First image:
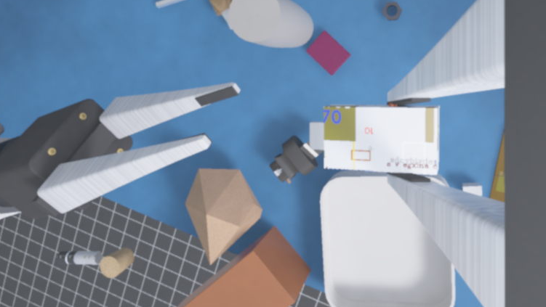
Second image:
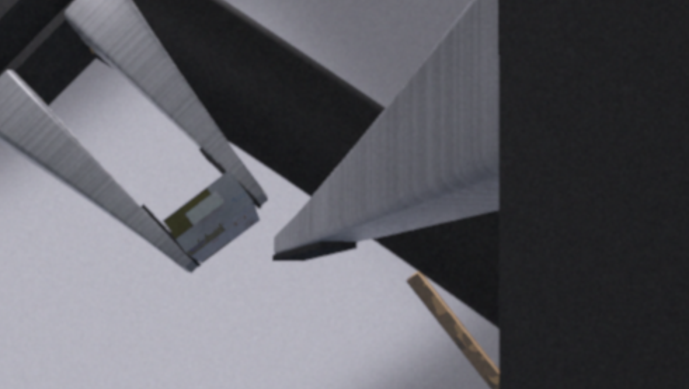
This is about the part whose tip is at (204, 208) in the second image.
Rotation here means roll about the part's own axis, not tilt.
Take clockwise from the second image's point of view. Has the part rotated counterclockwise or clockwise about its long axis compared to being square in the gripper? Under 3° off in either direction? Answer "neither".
clockwise

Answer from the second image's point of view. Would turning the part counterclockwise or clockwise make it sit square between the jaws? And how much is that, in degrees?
counterclockwise, 7.3°

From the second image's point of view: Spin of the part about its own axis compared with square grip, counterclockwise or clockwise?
clockwise
